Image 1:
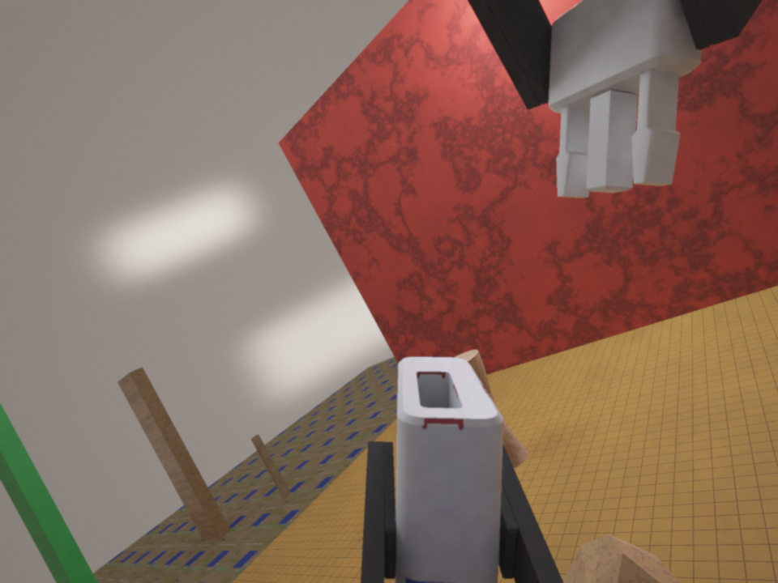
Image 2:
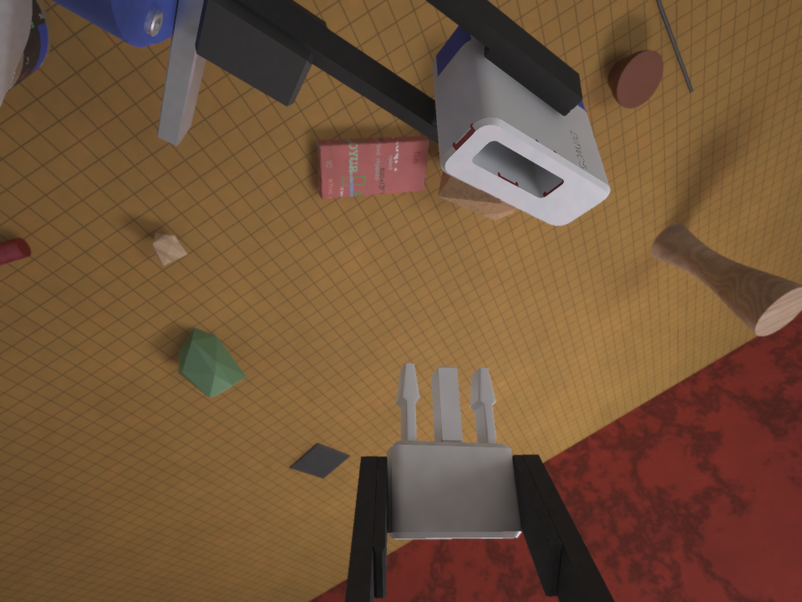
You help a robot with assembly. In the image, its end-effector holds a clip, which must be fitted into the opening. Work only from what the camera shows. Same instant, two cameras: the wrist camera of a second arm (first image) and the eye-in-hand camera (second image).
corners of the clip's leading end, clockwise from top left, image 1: (556, 196), (644, 181), (673, 184), (581, 198)
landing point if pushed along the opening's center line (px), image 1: (597, 391)

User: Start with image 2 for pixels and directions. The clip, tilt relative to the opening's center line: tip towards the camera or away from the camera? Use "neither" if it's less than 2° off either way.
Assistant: neither
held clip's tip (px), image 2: (443, 370)

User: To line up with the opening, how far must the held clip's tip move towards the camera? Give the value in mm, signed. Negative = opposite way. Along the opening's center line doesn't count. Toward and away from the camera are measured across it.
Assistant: 20.4

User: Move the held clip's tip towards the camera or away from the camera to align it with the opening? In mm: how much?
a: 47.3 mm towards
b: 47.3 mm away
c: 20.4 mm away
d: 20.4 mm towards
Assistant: d

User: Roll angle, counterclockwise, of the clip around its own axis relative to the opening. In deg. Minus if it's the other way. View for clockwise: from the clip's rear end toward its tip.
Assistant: 22

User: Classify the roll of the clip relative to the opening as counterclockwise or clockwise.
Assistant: counterclockwise

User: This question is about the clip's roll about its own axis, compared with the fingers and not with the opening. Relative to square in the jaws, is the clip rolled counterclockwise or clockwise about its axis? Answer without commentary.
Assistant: clockwise
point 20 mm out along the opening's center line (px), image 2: (533, 246)
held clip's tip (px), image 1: (608, 191)
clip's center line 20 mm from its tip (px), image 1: (615, 73)
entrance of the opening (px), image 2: (519, 171)
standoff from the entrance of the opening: 36.5 mm
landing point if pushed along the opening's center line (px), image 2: (435, 240)
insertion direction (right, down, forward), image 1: [-0.01, 1.00, 0.09]
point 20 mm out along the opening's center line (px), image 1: (438, 281)
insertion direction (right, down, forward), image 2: [-0.01, -0.88, 0.48]
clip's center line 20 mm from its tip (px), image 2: (449, 462)
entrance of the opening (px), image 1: (436, 387)
